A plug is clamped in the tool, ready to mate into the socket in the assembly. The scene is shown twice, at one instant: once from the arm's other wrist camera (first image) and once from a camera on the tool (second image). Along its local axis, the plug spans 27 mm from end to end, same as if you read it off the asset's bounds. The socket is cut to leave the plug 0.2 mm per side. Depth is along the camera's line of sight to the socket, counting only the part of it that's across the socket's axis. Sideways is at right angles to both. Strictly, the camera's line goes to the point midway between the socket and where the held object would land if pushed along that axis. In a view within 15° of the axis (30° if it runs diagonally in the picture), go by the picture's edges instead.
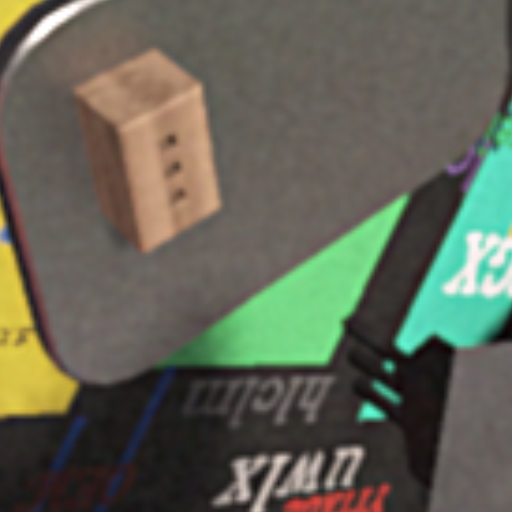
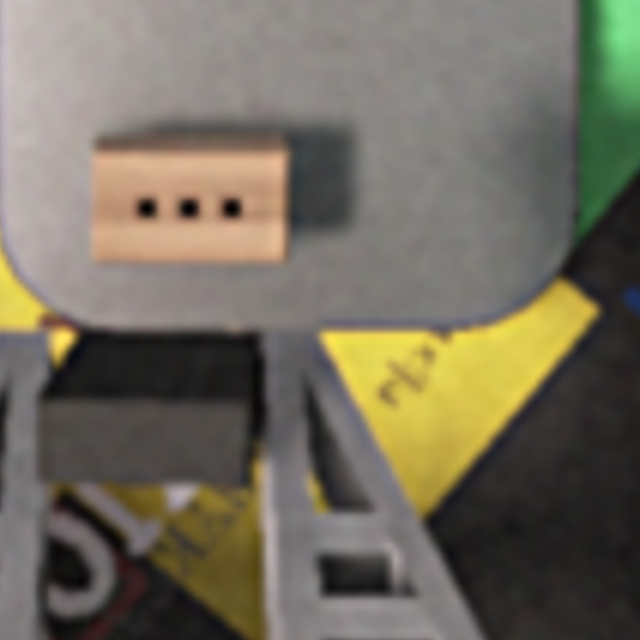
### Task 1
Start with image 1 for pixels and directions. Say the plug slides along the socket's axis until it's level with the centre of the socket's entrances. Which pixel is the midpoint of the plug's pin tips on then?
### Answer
[151, 174]
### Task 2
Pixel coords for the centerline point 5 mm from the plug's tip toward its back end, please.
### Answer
[392, 382]
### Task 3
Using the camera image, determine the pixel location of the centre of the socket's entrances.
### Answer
[174, 171]
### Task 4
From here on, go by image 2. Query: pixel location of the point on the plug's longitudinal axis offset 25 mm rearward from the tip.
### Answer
[145, 436]
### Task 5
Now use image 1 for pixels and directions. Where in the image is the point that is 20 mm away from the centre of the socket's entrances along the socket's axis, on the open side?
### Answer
[292, 276]
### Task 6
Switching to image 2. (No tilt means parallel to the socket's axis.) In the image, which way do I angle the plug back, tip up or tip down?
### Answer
Tip up
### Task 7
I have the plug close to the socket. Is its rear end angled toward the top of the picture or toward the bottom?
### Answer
Top
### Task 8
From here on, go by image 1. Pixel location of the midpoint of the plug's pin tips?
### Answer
[351, 353]
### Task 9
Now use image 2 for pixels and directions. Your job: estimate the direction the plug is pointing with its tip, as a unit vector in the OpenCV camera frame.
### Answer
[0.09, 0.03, 1.00]
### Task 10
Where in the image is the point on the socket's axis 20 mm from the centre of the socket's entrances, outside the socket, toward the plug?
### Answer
[195, 263]
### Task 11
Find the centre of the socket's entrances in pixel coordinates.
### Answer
[190, 208]
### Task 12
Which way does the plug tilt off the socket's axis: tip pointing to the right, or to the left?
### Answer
Right
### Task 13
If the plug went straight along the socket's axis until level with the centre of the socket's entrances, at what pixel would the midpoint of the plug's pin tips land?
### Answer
[175, 236]
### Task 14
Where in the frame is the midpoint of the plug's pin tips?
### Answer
[180, 337]
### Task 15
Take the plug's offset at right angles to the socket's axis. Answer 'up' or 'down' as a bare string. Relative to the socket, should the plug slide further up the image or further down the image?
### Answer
up
